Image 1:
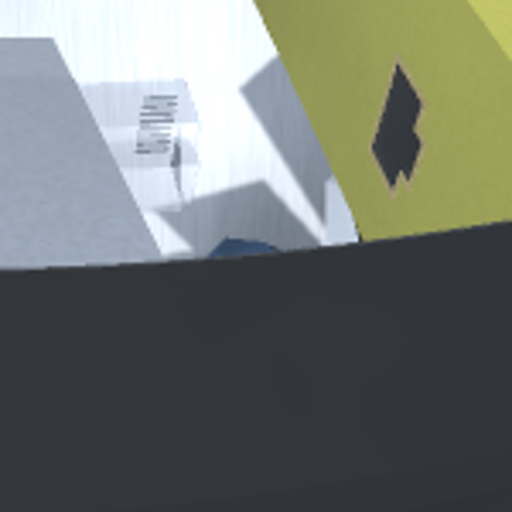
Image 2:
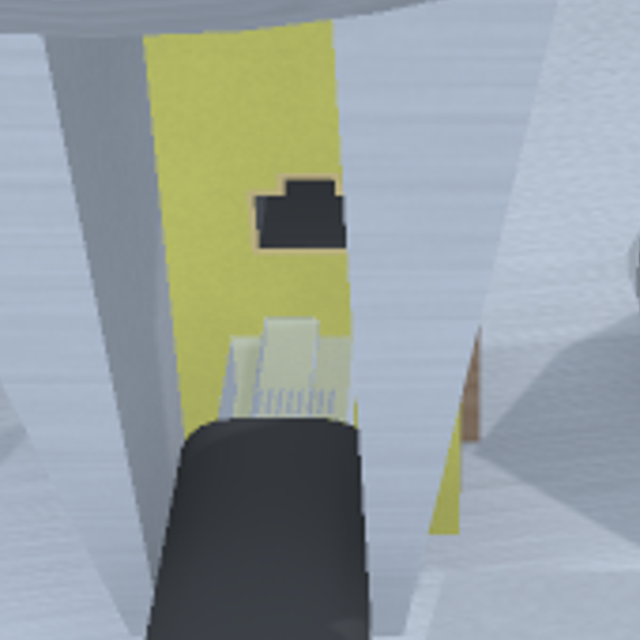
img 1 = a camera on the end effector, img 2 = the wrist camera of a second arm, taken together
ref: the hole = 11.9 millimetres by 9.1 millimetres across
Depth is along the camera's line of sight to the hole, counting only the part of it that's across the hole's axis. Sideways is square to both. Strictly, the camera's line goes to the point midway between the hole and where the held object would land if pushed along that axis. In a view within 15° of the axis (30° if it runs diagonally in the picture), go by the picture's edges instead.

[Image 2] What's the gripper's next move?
It's lined up and straight, so guide it straight in.

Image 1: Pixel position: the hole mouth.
[395, 127]

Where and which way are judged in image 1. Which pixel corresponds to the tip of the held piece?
[184, 145]

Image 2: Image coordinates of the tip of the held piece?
[294, 361]

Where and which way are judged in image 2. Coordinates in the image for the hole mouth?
[311, 222]

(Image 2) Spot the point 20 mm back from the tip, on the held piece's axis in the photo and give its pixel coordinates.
[276, 510]

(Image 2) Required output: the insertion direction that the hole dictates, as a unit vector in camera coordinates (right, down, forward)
[-0.02, -0.58, 0.81]

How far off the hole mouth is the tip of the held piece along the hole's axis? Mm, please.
23 mm

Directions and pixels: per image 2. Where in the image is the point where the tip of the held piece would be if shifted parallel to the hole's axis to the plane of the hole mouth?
[311, 222]

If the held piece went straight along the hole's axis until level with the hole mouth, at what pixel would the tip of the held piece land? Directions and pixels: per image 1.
[395, 127]
